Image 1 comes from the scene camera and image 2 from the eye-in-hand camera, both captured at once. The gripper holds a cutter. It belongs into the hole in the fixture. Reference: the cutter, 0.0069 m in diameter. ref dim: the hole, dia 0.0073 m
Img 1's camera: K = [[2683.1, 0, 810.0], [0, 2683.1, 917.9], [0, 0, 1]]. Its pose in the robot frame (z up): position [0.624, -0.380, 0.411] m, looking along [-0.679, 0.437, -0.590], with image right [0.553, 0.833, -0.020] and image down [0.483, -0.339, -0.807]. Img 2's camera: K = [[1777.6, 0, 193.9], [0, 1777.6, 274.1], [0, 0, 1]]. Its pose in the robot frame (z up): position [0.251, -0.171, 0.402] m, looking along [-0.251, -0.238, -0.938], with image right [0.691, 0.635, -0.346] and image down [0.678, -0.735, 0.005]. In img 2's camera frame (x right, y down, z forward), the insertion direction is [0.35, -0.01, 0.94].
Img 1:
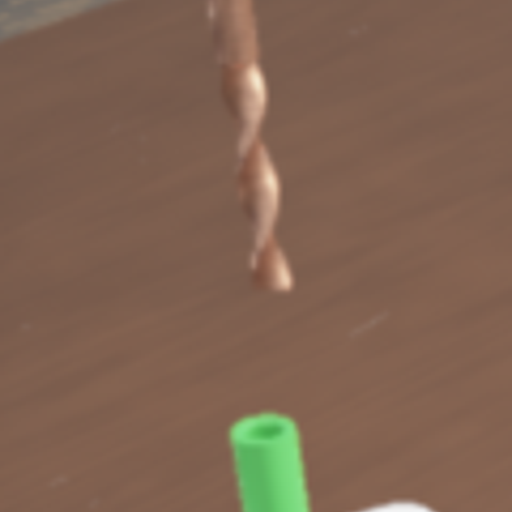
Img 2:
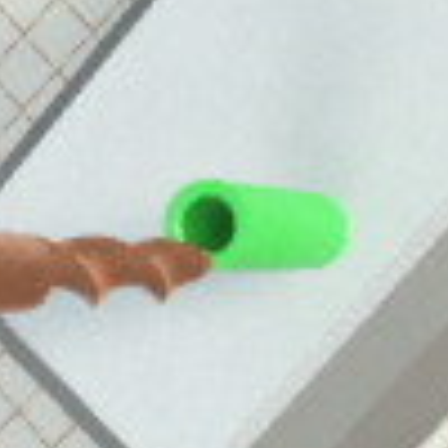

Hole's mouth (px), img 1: [263, 430]
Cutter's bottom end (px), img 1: [271, 286]
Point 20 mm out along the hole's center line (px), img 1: [247, 327]
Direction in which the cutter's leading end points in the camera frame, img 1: [0.02, 0.81, 0.59]
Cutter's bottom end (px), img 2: [183, 270]
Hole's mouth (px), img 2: [206, 224]
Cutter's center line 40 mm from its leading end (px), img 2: [17, 272]
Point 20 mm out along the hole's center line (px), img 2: [146, 221]
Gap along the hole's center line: 31 mm
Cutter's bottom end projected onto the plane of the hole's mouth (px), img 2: [271, 270]
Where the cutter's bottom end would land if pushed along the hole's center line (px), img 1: [294, 447]

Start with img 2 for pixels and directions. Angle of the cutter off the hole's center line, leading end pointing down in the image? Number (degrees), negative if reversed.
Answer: 0

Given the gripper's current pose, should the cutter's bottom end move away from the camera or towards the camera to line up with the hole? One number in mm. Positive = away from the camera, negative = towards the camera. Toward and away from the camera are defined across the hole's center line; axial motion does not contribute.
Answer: 9
